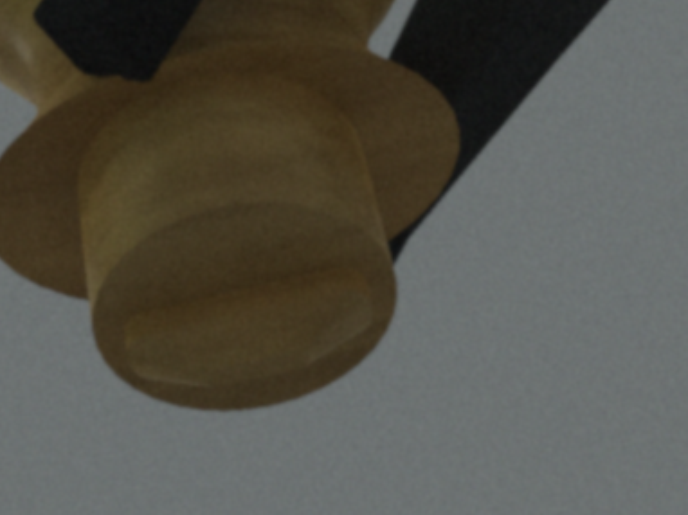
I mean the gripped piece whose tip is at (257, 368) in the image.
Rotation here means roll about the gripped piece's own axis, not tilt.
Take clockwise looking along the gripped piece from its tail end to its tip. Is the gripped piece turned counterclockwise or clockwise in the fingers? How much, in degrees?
Counterclockwise, 20 degrees
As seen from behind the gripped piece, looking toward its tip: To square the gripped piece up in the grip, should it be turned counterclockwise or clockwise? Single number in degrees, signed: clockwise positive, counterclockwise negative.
20
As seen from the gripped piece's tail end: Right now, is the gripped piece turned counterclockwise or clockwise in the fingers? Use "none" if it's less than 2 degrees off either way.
Counterclockwise
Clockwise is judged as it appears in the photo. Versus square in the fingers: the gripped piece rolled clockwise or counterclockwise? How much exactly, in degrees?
Clockwise, 20 degrees
